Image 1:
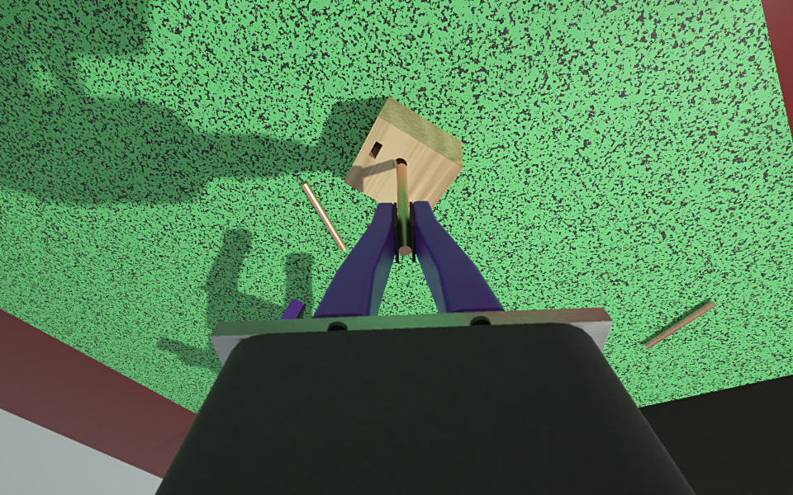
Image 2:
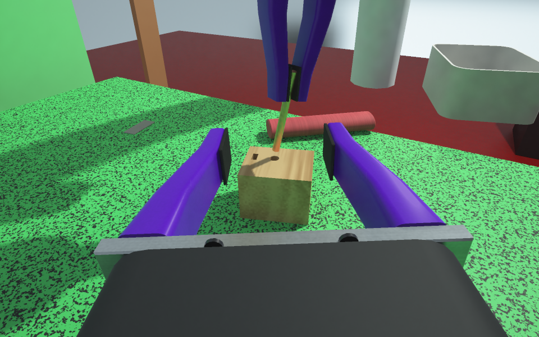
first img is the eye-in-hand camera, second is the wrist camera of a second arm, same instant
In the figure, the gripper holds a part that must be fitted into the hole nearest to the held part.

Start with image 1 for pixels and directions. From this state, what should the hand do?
Swing the part's rear end 9.6 degrees to the left and 5.1 degrees nearer to the camera, pivoting on its tip. Move the part 1 mm to the left and 1 mm further from the camera. Then guide it straight in.

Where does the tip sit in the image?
(401, 167)

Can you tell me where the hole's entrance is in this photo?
(400, 164)

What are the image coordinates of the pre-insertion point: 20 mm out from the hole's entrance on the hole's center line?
(395, 180)

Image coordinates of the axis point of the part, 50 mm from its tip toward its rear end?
(404, 229)

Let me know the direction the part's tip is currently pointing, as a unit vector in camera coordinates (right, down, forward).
[-0.01, -0.70, 0.71]

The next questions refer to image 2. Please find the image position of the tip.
(275, 149)

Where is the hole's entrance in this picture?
(274, 158)

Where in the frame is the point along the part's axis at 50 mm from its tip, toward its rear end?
(288, 90)

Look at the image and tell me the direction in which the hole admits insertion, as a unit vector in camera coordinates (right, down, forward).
[0.00, 0.85, 0.53]

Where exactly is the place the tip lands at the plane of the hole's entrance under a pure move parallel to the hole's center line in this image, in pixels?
(275, 157)

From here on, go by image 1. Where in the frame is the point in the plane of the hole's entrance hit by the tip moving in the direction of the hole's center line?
(402, 163)

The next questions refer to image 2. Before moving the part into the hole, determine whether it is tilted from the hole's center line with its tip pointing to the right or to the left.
Left

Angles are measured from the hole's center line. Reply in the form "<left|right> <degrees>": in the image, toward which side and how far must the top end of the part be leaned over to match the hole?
left 10.1
